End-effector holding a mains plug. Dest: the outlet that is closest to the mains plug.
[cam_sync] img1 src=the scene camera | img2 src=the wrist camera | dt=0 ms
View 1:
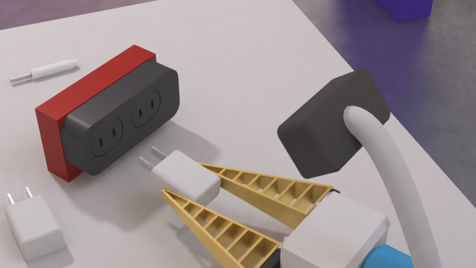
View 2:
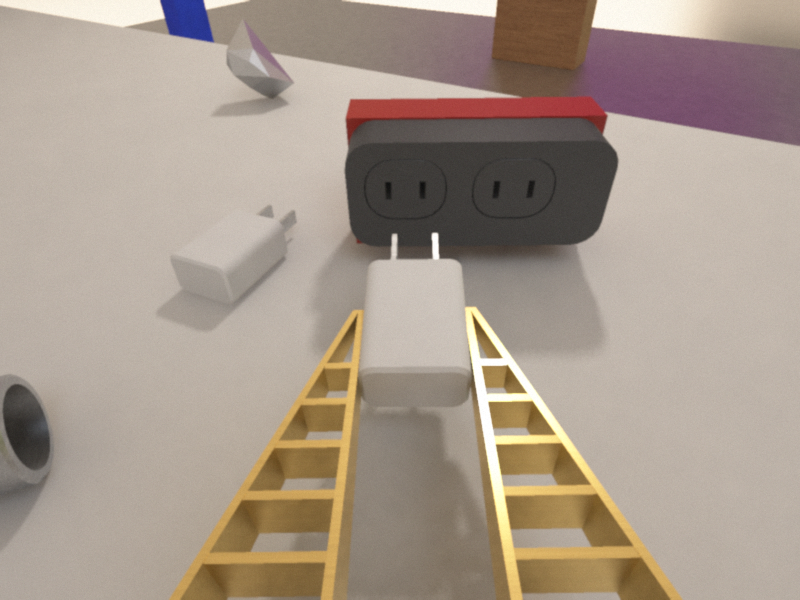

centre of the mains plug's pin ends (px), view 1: (144, 154)
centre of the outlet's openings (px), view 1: (107, 137)
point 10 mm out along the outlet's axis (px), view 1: (118, 142)
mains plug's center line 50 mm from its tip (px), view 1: (202, 192)
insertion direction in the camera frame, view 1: [-0.80, -0.37, 0.47]
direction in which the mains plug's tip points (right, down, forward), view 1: [-0.78, -0.49, 0.38]
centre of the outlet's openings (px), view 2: (405, 190)
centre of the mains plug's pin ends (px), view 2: (414, 240)
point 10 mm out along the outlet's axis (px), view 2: (405, 204)
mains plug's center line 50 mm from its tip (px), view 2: (414, 372)
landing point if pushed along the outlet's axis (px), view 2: (413, 193)
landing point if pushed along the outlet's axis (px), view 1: (110, 136)
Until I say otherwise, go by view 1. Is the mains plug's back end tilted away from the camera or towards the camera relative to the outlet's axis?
away
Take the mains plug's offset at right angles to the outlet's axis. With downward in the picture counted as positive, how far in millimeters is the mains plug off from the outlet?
-2 mm
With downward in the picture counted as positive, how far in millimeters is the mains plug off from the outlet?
-2 mm
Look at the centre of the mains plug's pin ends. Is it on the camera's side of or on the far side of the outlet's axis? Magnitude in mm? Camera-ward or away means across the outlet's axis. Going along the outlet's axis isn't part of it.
far side, 3 mm
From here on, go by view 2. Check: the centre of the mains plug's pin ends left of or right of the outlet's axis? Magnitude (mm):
right, 3 mm
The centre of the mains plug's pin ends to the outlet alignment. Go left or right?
left
